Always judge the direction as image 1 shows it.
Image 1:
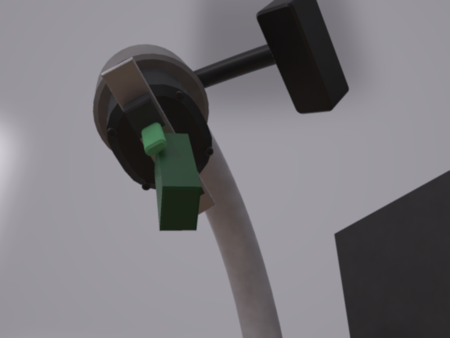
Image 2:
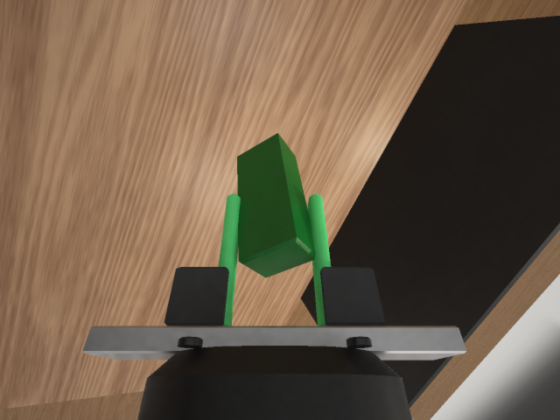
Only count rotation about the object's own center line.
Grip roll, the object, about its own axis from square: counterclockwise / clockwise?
Clockwise
